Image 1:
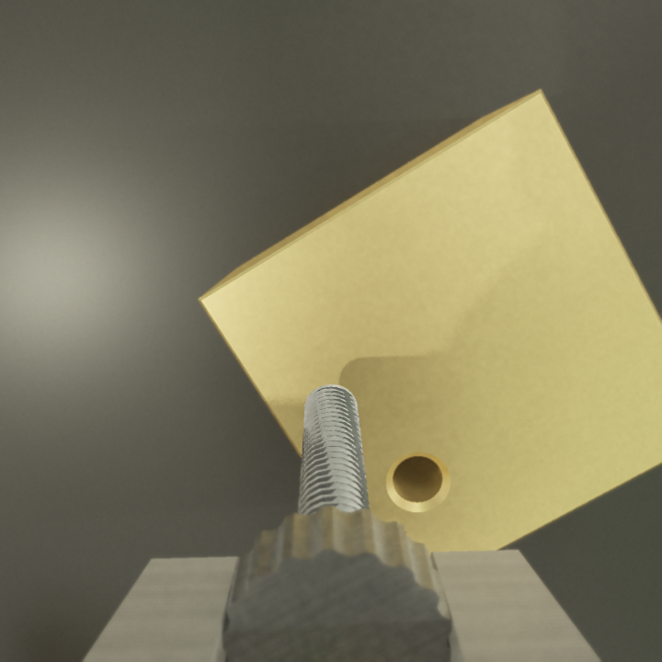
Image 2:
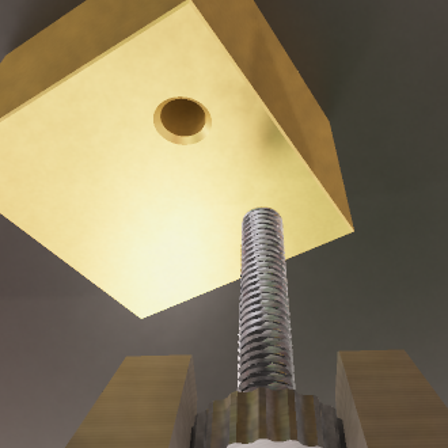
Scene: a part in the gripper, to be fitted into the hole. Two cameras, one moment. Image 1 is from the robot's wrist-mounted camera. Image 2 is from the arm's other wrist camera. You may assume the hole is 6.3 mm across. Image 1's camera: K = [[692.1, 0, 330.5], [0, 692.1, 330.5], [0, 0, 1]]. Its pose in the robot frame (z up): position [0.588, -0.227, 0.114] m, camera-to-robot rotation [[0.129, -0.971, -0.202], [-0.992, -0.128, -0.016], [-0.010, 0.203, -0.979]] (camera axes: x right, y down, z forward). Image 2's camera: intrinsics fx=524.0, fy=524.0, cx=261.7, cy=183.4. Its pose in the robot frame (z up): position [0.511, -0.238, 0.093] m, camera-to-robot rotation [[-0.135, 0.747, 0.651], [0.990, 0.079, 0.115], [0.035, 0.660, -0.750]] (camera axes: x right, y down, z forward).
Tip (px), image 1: [331, 407]
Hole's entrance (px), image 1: [418, 482]
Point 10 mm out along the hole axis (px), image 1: [428, 520]
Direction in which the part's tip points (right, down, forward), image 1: [-0.01, -0.31, 0.95]
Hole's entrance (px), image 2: [182, 121]
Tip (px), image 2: [262, 221]
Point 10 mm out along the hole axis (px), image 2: [176, 167]
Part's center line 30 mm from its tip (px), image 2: [267, 419]
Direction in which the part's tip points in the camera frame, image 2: [-0.02, -0.58, 0.82]
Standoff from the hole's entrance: 7.7 mm
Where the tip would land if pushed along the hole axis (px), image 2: [260, 186]
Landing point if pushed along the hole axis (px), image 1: [331, 388]
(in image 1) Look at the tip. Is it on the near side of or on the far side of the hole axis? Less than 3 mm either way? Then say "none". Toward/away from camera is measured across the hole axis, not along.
Near side
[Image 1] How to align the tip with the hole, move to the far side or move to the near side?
Far side
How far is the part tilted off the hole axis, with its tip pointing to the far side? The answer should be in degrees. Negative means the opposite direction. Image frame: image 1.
-6
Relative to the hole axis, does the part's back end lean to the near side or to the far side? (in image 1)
Far side
